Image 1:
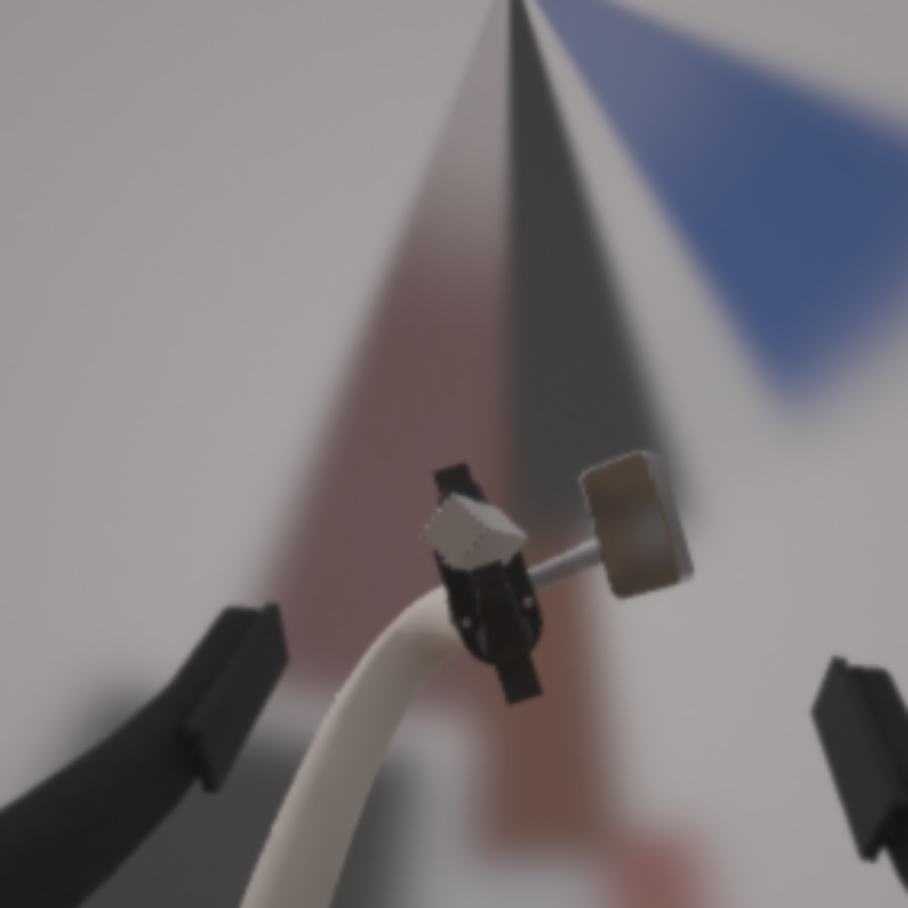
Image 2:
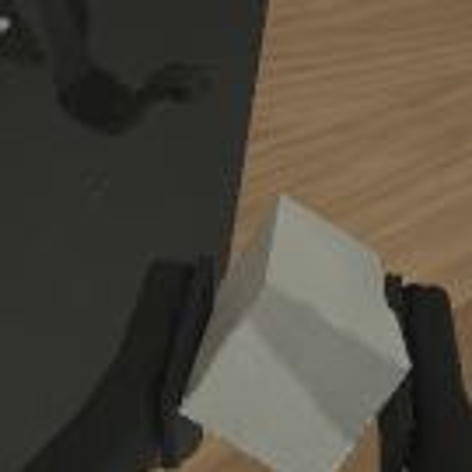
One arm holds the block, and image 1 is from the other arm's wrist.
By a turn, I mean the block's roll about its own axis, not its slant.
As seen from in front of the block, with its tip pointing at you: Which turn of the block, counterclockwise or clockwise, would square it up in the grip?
clockwise
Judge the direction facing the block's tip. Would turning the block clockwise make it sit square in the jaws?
yes
